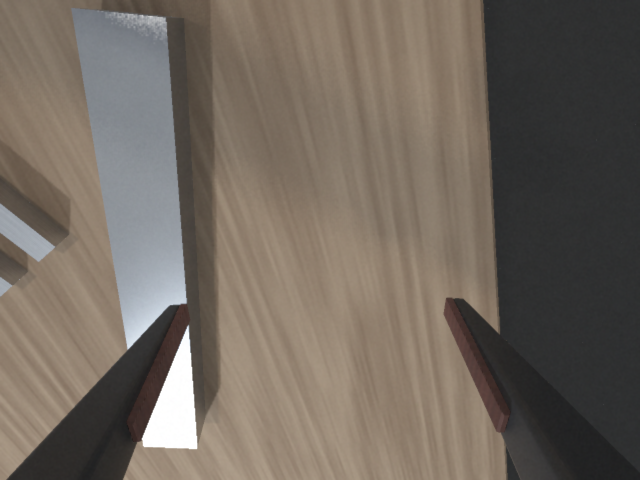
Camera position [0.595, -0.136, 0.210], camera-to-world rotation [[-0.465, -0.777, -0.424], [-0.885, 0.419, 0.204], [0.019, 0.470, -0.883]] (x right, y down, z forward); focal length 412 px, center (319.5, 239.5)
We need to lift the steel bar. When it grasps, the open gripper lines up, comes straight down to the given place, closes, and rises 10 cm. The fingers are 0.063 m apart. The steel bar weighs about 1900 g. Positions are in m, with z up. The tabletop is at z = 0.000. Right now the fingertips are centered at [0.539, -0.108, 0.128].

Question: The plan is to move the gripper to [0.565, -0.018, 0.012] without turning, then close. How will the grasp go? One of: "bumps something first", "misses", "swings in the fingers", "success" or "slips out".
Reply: swings in the fingers

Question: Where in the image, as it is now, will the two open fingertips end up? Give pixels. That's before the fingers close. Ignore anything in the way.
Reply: [73, 201] and [197, 198]
